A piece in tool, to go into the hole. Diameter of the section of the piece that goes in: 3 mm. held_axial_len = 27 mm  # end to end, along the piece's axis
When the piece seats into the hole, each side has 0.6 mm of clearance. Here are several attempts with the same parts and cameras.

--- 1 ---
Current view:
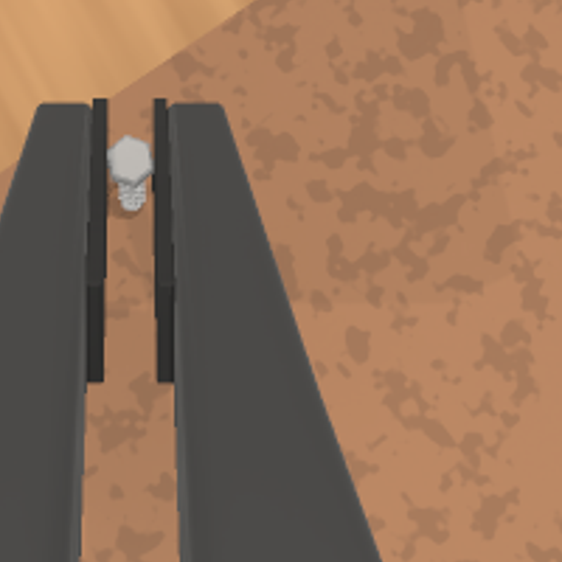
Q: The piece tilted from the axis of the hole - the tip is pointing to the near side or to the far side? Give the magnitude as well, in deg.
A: 6 degrees to the far side

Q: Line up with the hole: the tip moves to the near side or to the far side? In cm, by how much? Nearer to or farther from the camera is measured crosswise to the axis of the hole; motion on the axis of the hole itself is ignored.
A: 0.07 cm to the far side

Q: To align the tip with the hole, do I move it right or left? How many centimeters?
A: 0.09 cm left
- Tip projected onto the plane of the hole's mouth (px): (132, 203)

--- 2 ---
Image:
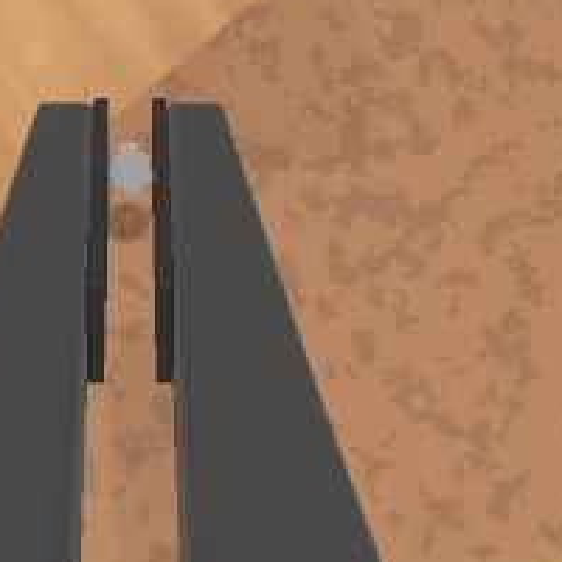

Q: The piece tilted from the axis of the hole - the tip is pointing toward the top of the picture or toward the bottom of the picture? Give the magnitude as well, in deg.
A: 17 degrees up

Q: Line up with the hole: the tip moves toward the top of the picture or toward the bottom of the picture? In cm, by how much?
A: 0.66 cm down

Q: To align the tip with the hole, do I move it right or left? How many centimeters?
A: 0.00 cm
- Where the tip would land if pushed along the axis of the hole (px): (127, 170)

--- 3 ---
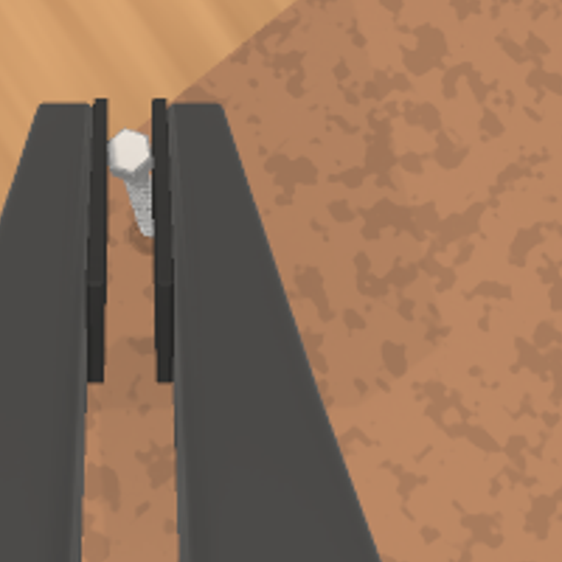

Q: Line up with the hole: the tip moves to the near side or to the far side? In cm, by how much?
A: 0.06 cm to the far side

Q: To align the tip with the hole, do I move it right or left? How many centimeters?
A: 0.01 cm left
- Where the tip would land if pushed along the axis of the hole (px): (150, 238)
